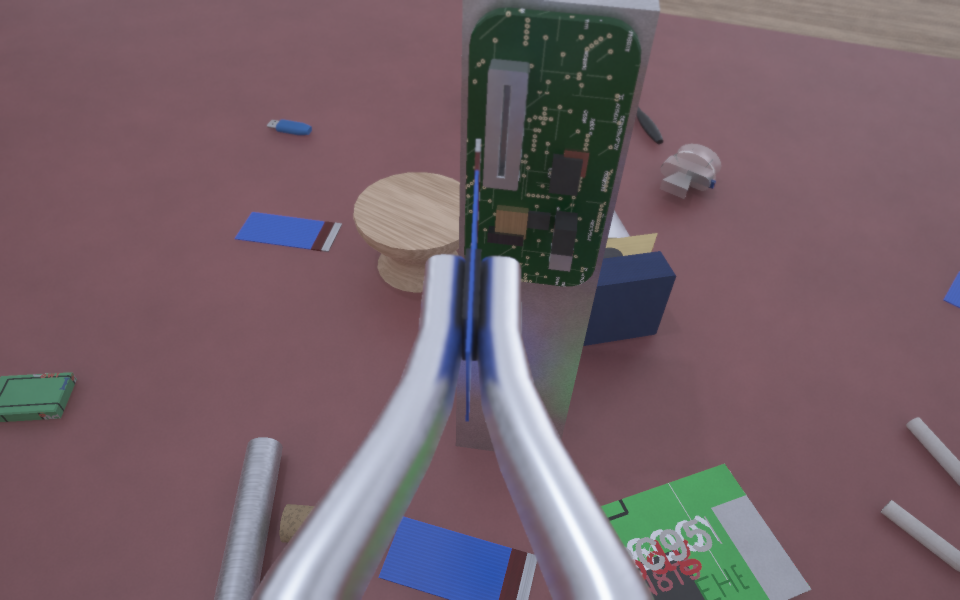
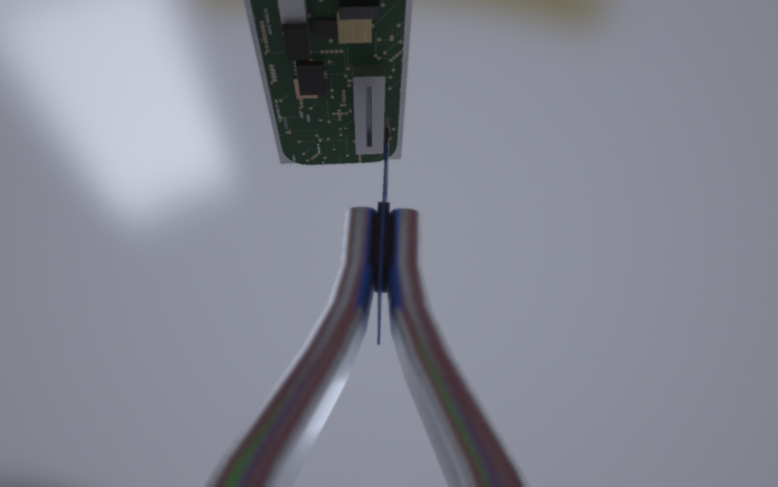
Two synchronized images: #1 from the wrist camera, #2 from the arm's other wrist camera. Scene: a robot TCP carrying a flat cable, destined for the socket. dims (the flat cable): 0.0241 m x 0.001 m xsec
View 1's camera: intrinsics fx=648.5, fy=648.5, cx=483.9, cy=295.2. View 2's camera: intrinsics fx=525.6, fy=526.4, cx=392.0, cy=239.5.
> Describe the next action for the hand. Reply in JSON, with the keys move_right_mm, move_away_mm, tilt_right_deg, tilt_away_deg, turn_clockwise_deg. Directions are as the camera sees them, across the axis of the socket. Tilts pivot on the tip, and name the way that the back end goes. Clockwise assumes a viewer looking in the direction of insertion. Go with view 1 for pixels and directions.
{"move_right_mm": 3.5, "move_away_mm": -3.7, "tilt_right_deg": -7, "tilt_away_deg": -5, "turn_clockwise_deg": 0}
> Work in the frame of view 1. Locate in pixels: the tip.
(477, 182)
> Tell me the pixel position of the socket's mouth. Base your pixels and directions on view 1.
(503, 134)
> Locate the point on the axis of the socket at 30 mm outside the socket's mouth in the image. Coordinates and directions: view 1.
(487, 211)
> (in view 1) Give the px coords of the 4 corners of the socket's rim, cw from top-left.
(503, 85), (510, 86), (503, 177), (497, 176)
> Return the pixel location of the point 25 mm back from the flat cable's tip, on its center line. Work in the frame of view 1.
(473, 266)
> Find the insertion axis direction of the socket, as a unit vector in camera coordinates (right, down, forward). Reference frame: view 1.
[0.13, -0.70, 0.70]
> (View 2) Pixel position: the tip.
(386, 151)
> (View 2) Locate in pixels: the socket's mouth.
(369, 118)
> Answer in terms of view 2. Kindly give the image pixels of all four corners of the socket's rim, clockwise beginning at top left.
(366, 87), (372, 87), (371, 146), (367, 146)
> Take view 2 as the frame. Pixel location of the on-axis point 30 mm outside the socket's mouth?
(375, 199)
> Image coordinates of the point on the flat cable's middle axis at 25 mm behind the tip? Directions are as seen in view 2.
(383, 219)
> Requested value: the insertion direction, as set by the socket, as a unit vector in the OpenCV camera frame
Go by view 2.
[-0.08, -0.85, 0.52]
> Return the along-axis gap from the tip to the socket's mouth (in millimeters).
16.0
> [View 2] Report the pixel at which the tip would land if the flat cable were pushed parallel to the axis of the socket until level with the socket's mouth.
(382, 110)
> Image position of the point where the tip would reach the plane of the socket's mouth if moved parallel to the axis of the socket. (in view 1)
(486, 143)
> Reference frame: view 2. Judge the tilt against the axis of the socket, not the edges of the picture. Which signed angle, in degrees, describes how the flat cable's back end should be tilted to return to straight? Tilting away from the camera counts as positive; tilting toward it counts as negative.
+6.8°
